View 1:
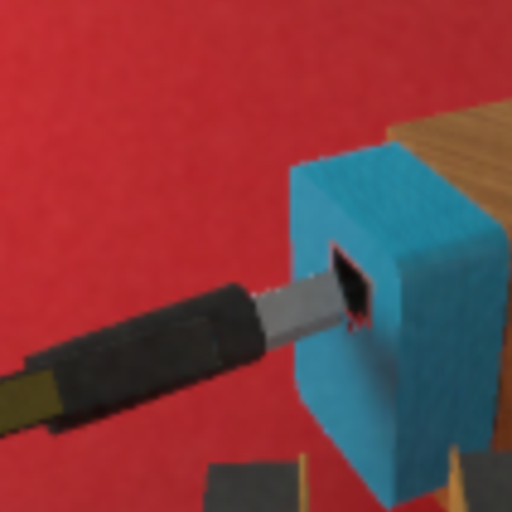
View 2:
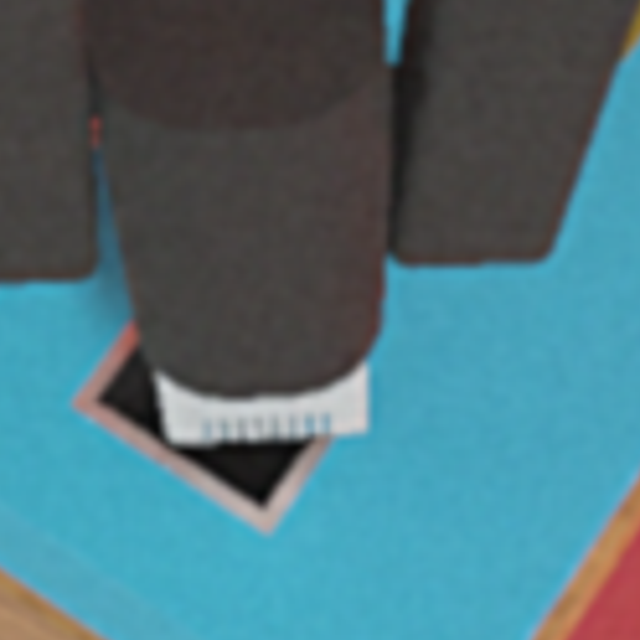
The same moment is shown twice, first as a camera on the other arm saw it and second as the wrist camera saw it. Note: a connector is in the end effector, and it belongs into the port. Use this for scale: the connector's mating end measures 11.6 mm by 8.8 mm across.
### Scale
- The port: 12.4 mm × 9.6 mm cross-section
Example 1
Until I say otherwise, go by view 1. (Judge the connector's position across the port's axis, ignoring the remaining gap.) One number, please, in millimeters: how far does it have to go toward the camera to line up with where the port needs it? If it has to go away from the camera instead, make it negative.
+3 mm

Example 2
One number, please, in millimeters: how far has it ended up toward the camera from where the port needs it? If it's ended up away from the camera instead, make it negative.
-3 mm

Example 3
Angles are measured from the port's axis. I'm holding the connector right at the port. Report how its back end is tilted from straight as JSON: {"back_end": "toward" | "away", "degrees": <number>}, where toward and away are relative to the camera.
{"back_end": "toward", "degrees": 3.0}

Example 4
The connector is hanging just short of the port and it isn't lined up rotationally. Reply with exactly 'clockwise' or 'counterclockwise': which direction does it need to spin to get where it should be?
clockwise

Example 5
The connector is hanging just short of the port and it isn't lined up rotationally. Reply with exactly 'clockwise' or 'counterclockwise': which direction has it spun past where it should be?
counterclockwise

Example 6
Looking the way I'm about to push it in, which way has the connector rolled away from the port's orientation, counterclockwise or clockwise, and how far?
Counterclockwise, 36.7°.

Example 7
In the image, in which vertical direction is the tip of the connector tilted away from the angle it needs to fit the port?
Up

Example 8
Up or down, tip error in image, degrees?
Up 2.8°

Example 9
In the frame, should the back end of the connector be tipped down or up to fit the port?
up
